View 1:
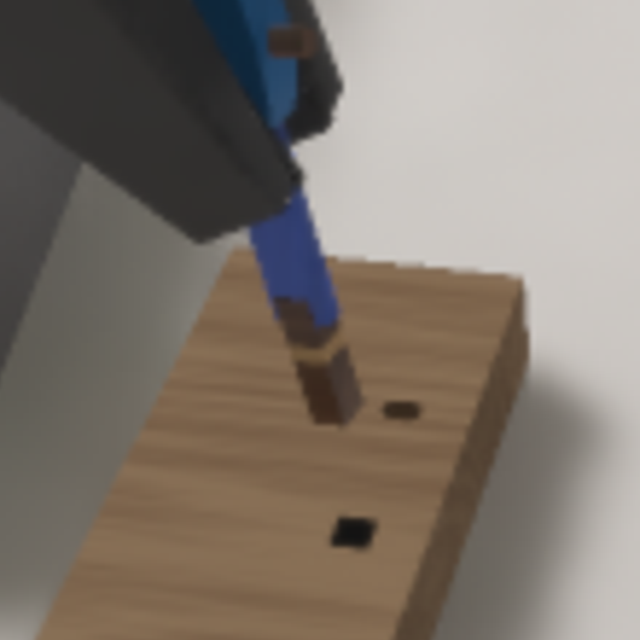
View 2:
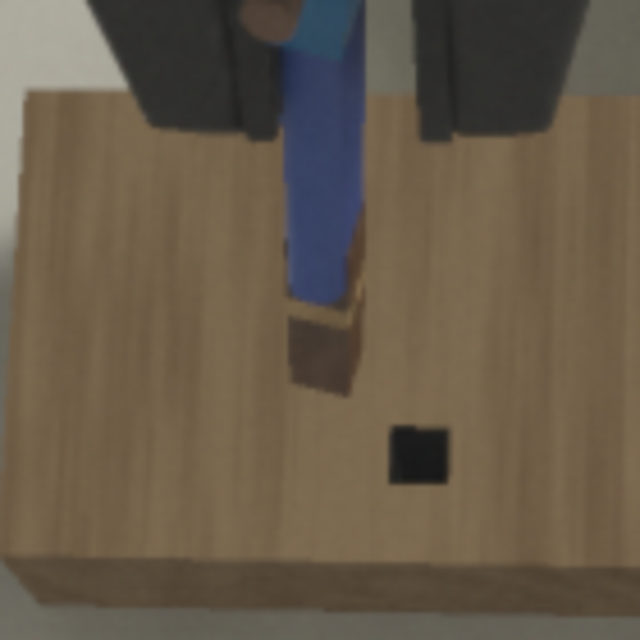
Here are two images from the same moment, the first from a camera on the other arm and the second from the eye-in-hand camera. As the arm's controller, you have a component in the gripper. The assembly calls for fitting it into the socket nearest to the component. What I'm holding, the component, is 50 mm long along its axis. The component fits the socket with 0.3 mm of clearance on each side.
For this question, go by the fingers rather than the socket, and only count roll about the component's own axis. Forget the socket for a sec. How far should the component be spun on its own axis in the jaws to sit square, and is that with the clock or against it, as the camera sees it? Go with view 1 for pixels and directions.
12 degrees against the clock
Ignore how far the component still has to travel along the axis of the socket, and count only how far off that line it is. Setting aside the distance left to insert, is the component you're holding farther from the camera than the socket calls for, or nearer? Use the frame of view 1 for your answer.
Nearer
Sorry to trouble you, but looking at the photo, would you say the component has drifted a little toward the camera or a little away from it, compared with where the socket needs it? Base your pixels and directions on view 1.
toward
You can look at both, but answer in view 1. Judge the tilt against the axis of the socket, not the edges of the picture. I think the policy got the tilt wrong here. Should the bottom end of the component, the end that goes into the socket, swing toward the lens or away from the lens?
away
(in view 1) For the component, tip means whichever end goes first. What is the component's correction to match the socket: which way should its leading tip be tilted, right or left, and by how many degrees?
Left, 7 degrees
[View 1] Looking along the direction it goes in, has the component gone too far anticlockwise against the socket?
No
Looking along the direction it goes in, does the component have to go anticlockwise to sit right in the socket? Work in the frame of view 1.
Yes
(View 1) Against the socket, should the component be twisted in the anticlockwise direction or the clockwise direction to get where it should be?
anticlockwise
